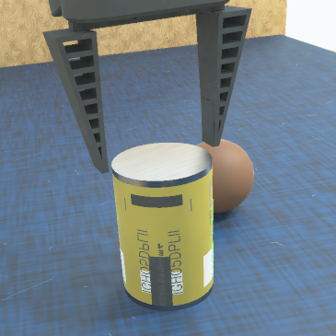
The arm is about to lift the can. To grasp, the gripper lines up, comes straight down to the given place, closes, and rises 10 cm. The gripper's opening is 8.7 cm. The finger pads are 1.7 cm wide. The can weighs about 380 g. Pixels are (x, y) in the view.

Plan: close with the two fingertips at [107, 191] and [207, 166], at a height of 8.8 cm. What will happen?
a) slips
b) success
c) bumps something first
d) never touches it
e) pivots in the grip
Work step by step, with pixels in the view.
Way in: clear.
The fingers overlap it by 2.2 cm from their tips.
Width at the pads: 7.1 cm
Once gripped, the pads press on it about 15° from head-on.
Weight: about 380 g
Center of mass: [165, 225], 1.6 cm horizontally from the middle of where it's gripped
The pads can hold that.
Answer: b
